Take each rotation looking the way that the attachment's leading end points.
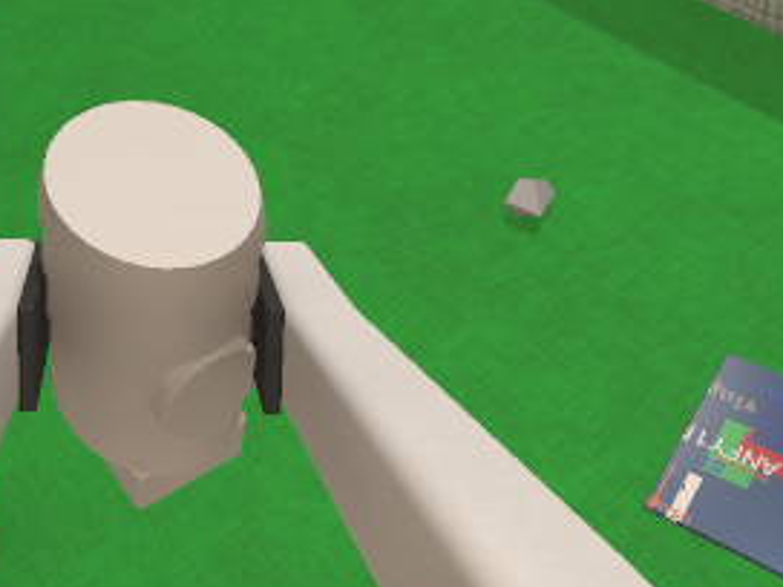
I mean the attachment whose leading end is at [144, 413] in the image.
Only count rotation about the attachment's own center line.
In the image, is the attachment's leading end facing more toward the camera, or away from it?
away
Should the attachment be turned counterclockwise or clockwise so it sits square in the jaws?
clockwise
